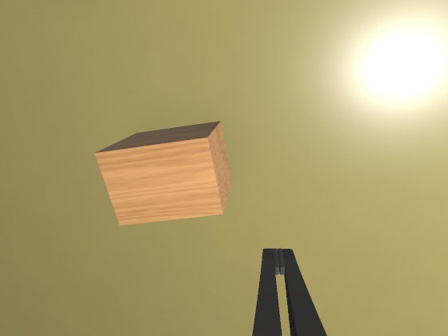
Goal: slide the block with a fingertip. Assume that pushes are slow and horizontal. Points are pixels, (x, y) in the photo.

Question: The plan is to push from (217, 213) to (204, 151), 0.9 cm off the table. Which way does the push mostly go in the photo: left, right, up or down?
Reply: up

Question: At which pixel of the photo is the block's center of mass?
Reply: (174, 168)

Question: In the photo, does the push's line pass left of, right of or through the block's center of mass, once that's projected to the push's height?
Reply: Right of it

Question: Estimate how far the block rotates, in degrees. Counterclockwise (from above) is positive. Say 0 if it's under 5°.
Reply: 35
